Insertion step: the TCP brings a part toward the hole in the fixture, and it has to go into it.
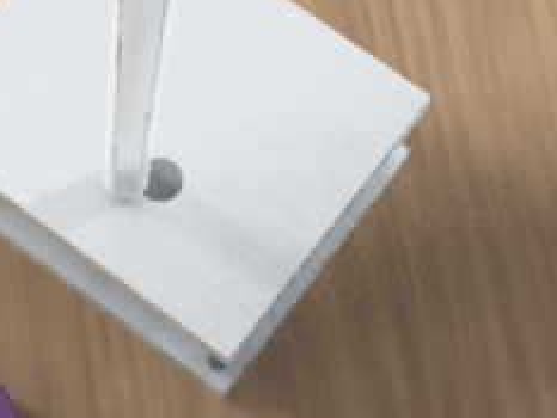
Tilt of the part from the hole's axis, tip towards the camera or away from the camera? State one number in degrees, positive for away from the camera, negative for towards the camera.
3.1
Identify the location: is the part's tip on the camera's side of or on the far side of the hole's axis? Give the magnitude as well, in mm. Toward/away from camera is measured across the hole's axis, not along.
0.4 mm to the camera's side
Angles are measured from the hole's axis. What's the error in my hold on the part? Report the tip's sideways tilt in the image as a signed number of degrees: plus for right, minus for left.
-2.7°
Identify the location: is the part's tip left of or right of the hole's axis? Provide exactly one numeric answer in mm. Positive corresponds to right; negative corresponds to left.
-7.2
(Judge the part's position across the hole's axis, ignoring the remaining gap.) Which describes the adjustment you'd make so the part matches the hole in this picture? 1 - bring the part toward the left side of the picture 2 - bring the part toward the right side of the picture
2
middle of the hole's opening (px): (160, 179)
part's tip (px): (125, 178)
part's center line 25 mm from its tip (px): (130, 138)
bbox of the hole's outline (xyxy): [136, 157, 183, 201]
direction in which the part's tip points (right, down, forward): [-0.07, 0.22, 0.97]
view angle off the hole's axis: 21.3°
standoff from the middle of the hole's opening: 1.6 mm
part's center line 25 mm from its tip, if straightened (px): (123, 131)
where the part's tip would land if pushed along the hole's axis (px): (126, 181)
